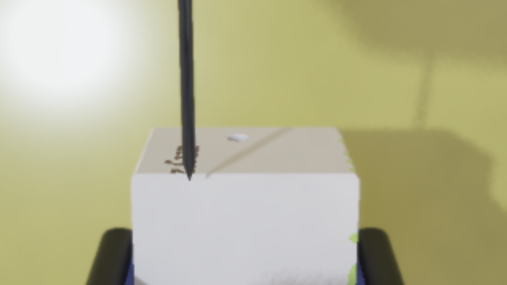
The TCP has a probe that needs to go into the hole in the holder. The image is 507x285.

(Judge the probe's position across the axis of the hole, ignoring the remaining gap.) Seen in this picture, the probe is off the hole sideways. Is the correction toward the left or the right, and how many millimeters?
Toward the right, 7.1 mm

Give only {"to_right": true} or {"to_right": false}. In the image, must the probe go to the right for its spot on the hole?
{"to_right": true}

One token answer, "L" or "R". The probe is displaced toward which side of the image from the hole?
L

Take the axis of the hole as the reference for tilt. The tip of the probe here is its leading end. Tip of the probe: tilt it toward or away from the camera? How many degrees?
Toward, 5°

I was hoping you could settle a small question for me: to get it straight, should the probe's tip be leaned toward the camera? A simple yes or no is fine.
Yes

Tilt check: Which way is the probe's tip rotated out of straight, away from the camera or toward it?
The tip is rotated 5° away from the camera.

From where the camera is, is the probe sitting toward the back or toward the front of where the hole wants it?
front

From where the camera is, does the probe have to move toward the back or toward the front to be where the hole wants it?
back

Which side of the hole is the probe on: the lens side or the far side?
the lens side
